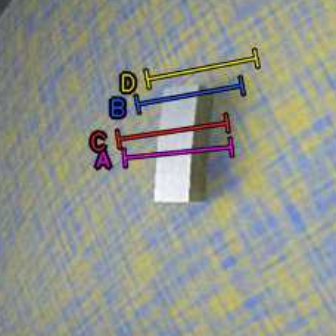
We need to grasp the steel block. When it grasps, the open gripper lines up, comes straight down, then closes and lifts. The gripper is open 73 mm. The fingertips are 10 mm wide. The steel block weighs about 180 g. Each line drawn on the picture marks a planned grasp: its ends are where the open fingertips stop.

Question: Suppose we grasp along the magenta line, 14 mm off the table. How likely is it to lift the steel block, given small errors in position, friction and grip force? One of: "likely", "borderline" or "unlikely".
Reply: likely
